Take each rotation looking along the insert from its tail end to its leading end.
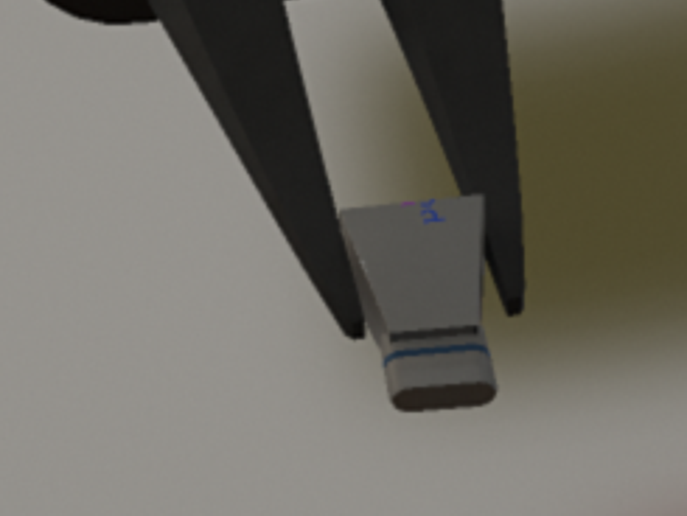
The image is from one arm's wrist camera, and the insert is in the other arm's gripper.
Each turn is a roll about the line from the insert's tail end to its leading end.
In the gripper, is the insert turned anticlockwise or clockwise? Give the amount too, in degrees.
0°
